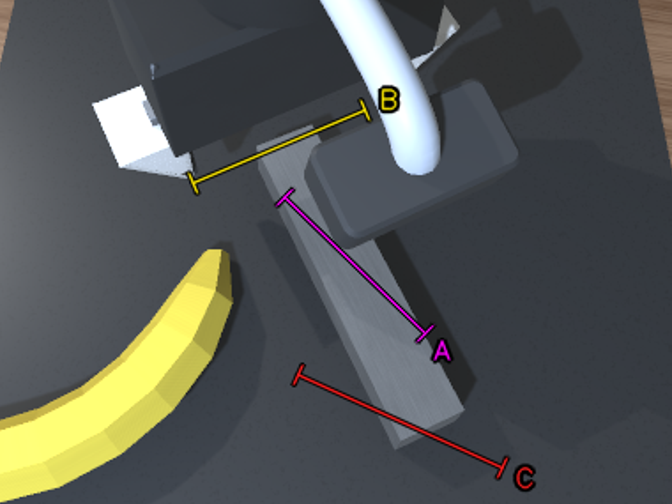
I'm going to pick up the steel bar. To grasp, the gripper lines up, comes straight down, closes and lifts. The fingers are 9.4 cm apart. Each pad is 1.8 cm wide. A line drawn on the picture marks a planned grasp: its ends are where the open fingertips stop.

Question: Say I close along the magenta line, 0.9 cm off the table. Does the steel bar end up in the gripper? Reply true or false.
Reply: false
